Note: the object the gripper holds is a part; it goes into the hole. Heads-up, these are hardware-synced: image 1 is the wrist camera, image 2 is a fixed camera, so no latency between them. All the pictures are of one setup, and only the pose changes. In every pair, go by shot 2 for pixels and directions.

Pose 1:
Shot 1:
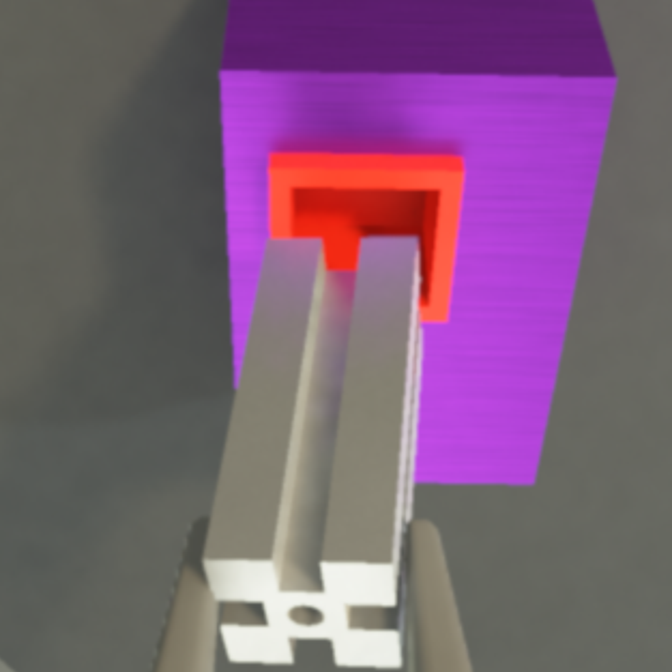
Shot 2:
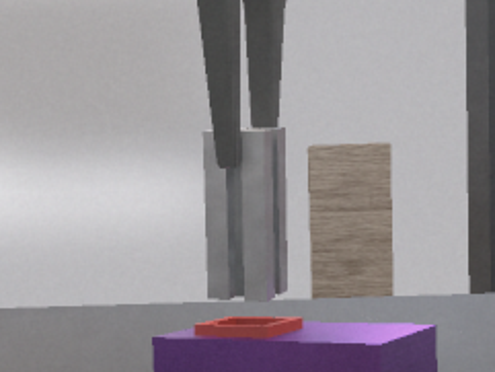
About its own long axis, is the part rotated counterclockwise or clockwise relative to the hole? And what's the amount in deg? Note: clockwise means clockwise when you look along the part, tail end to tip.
Counterclockwise, 6°

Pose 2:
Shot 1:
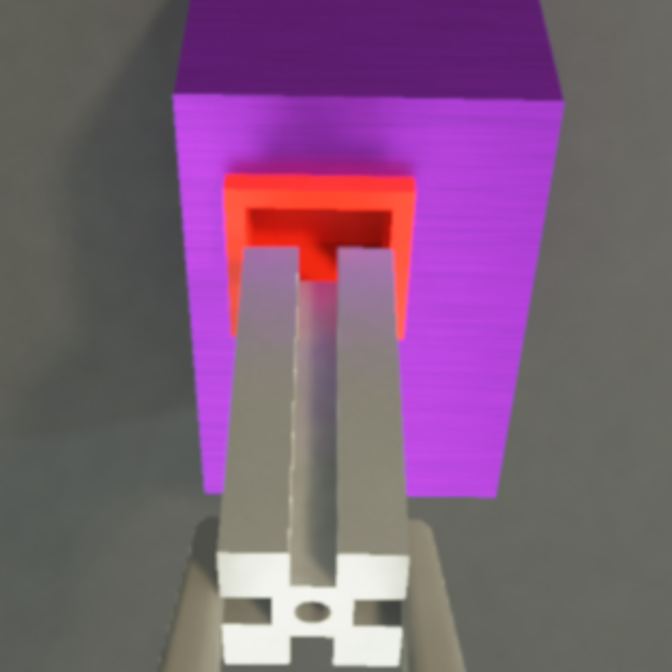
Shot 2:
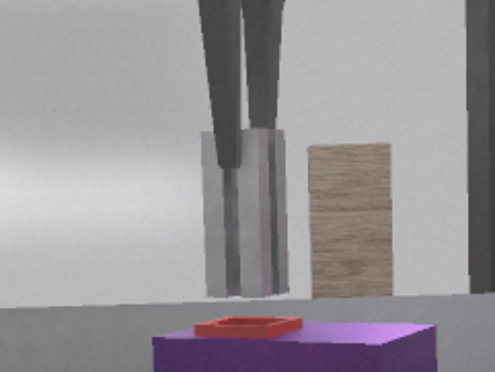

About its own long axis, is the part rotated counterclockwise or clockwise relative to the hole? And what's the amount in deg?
0°
